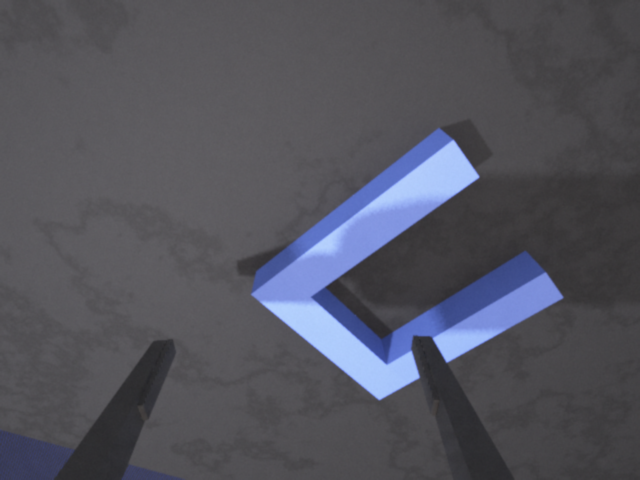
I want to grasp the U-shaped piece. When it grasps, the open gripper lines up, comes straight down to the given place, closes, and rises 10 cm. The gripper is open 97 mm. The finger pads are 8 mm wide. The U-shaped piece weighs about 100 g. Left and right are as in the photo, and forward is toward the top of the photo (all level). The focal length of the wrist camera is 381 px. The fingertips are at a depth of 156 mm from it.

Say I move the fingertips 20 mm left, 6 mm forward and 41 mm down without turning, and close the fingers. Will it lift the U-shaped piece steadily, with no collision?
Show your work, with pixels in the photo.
Open fingertips: (158, 275) and (355, 272)
Their height above the table: 11 mm
Way in: clear.
The fingers overlap it by 8 mm from their tips.
Width at the pads: 34 mm
Once gripped, the pads press on it about 20° from head-on.
Weight: about 100 g
Center of mass: (388, 294), 49 mm horizontally from the middle of where it's gripped
The pads can hold that.
Answer: Yes

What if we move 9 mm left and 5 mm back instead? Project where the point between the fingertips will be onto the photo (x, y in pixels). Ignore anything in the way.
(273, 352)

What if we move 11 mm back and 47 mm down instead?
(298, 294)
